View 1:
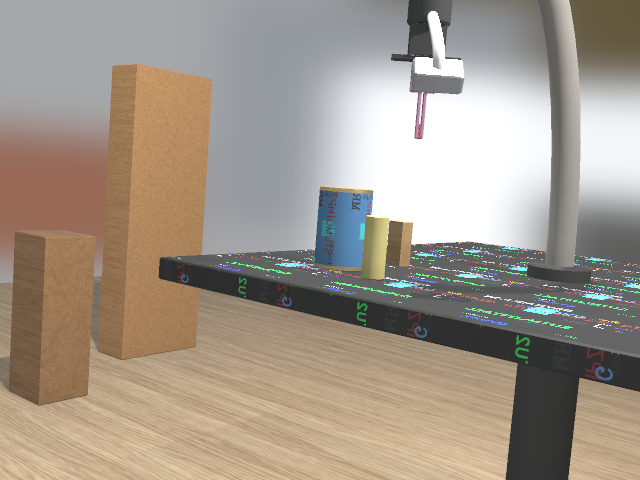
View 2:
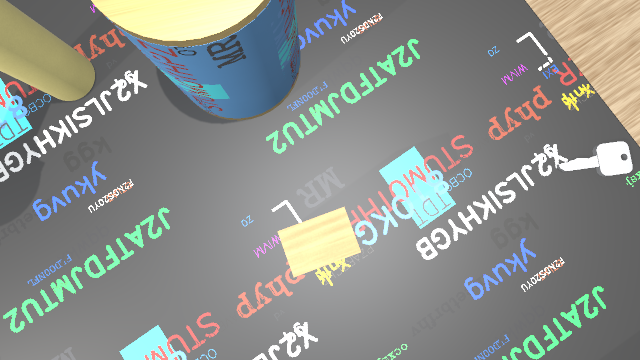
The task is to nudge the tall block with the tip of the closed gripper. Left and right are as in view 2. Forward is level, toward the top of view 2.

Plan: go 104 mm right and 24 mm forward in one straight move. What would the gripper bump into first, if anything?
Nothing
